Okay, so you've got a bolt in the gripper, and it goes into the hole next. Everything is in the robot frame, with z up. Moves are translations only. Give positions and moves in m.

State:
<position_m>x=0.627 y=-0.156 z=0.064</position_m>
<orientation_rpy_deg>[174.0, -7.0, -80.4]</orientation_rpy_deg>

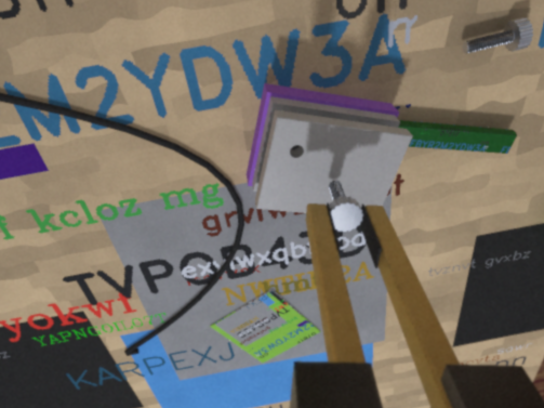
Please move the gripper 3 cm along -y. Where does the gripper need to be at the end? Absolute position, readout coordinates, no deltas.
x=0.627 y=-0.186 z=0.064
